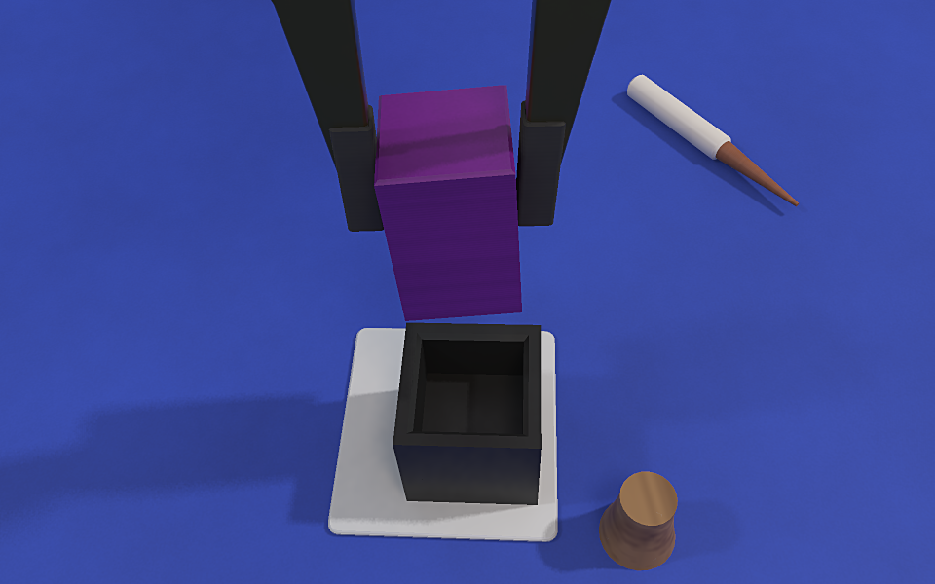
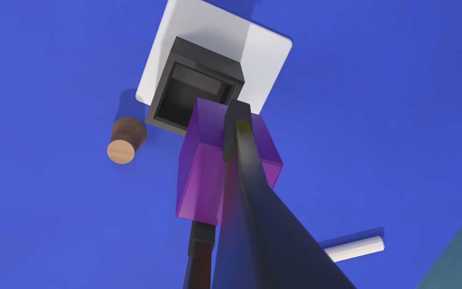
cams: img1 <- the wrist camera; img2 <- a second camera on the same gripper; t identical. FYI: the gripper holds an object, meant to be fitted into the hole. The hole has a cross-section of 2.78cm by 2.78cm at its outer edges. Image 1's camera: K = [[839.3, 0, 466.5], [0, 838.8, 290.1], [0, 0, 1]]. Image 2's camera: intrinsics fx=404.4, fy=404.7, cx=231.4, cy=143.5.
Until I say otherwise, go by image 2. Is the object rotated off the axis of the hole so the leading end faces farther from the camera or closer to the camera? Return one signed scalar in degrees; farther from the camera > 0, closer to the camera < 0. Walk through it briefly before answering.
If it were straight, the object would be seen about 25° from end-on
It's seen about 23° from end-on
Its back end leans 25 - 23 = 2° closer to the camera, so its leading end points farther from the camera
Answer: 2
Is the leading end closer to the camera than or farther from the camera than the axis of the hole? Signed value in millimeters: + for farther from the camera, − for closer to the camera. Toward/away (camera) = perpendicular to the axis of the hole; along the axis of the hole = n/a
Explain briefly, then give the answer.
Image 2: leading end at (219, 135), hole at (193, 102)
Image 1: leading end at (462, 274), hole at (470, 382)
Let g be the gap along the axis, d the offset away from image 2's camera, and s the offset to the right in image 2
s ≈ 11.8 mm
In image 2 it looks 12.2 mm out along the axis: 0.34 g + 0.94 d - 0.08 s = 12.2
In image 1 it looks 25.9 mm out along the axis: 0.51 g + 0.2 d + 0.84 s = 25.9
Solving: g = 30.1 mm, d = 3.1 mm
Answer: 3.1
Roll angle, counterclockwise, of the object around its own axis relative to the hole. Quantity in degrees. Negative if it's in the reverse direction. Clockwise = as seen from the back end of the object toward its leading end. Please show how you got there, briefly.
Across its leading end, its midline runs from (189, 127) to (248, 143)
Matched to the hole, that would run from (190, 125) to (247, 145)
So it's rolled about 5° counterclockwise
Answer: 5
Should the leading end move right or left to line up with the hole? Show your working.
Leading end at (219, 135), hole at (193, 102)
Gap along the axis ≈ 30.5 mm
Pushed straight in, it lands at (218, 109)
Its miss has a component of 24.8 px right
Scale that way ≈ 2.1 px/mm
Offset = 24.8 / 2.1 = 11.8 mm
Answer: left
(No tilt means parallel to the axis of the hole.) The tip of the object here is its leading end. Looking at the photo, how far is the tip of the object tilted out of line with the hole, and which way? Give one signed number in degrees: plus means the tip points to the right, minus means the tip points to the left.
-3°
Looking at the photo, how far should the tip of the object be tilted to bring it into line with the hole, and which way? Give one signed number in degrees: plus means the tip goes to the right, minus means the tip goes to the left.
3°
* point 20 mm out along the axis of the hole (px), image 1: (467, 340)
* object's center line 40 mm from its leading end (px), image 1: (445, 148)
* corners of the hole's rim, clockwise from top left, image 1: (421, 336), (523, 338), (522, 431), (412, 428)
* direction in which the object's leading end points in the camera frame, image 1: [0.08, 0.62, 0.78]
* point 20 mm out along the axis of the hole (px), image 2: (191, 118)
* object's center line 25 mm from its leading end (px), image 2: (224, 163)
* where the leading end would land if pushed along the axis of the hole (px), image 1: (467, 343)
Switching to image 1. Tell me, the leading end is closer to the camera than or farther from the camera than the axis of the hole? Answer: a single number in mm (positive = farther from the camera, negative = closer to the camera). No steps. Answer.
12.1
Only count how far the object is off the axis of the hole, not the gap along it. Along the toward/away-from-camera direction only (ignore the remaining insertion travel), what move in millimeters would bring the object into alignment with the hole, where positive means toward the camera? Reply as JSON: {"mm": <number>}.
{"mm": 12.1}
